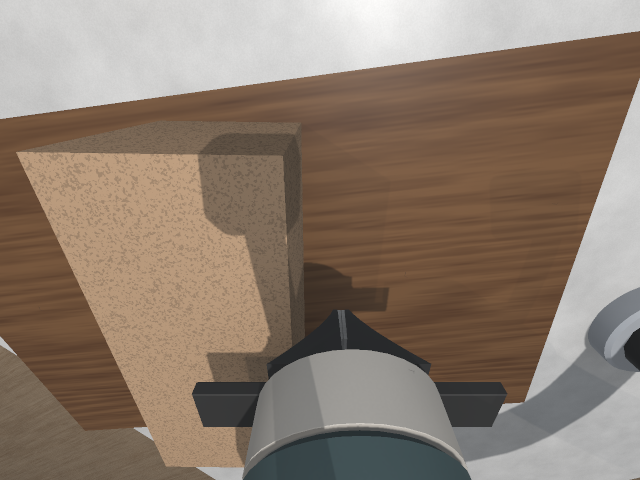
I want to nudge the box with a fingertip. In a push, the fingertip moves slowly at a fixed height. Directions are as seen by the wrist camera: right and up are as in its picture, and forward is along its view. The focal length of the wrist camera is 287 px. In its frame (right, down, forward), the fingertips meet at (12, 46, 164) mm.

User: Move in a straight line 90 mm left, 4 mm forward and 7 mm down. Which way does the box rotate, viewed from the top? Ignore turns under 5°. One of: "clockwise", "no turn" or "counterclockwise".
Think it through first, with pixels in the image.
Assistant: The push goes from (340, 320) to (186, 330).
In the image, it goes mostly left.
The center of mass is at (231, 300). Projected to the push's height, it's at (220, 327).
The push's line passes through the center of mass.
Pushing left, through the center of mass, slides it with almost no turn.
Answer: no turn

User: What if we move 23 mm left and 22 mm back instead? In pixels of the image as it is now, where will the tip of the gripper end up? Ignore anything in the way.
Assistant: (297, 333)

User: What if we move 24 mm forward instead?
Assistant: (338, 310)

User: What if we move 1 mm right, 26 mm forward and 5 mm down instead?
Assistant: (339, 316)

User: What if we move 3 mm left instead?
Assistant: (335, 320)
